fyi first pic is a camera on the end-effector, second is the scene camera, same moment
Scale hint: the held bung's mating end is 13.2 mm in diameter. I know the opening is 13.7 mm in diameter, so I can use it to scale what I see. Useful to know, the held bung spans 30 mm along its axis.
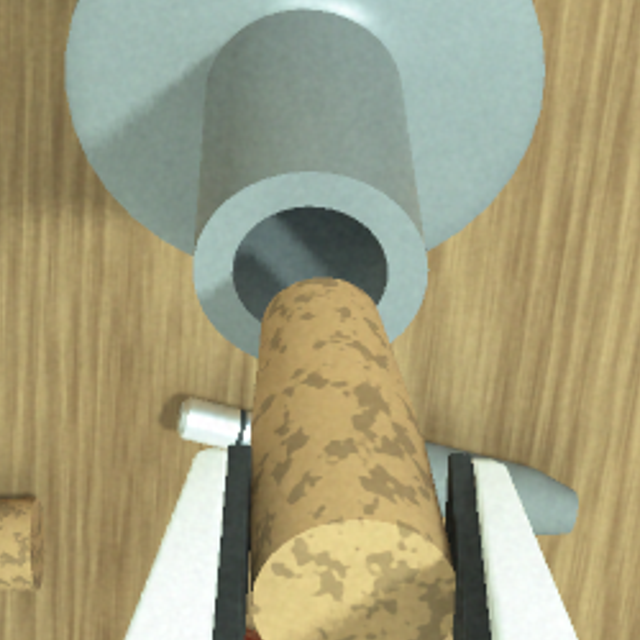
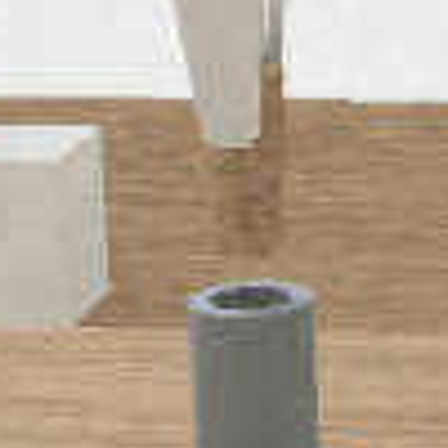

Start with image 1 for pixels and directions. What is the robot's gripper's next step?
Tilt the held bung's back end 3° left, pivoting on its tip. Move the held bung 0.0008 m left. Then guide it straight in.
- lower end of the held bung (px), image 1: (321, 328)
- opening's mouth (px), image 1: (309, 273)
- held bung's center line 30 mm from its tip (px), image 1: (354, 597)
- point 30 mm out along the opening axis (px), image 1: (318, 516)
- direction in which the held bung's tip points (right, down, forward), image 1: [0.00, -0.37, 0.93]
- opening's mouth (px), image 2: (250, 298)
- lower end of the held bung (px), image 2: (249, 251)
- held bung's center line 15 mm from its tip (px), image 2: (245, 162)
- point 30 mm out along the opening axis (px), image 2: (242, 121)
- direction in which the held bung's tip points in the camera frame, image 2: [0.01, 0.98, 0.18]
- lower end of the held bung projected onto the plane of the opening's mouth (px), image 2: (251, 296)
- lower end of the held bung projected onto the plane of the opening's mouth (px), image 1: (318, 273)
